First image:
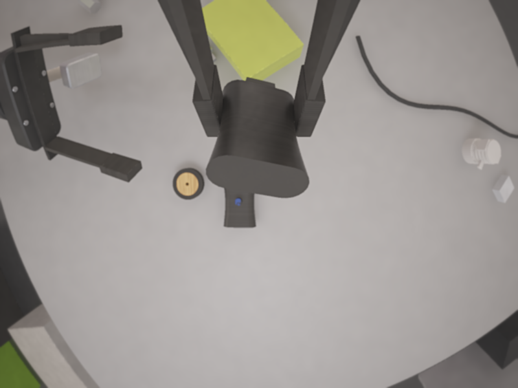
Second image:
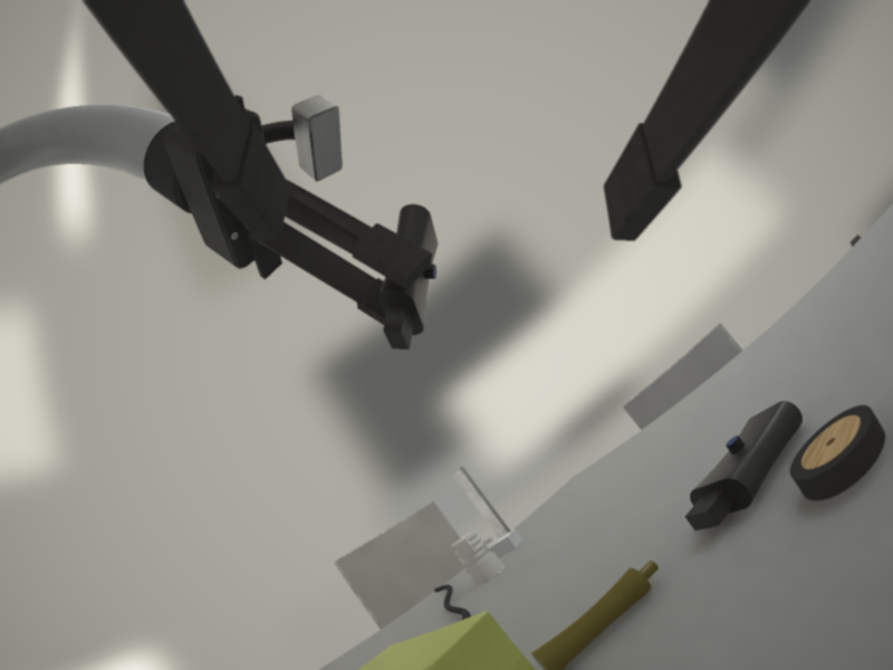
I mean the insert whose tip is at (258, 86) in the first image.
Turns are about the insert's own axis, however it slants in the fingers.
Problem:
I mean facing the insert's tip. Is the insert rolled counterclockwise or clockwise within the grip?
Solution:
counterclockwise
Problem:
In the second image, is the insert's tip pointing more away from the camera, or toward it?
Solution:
toward
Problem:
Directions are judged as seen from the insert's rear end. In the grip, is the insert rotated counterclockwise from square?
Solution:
no
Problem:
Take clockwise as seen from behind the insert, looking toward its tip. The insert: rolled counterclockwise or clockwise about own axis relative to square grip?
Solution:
clockwise
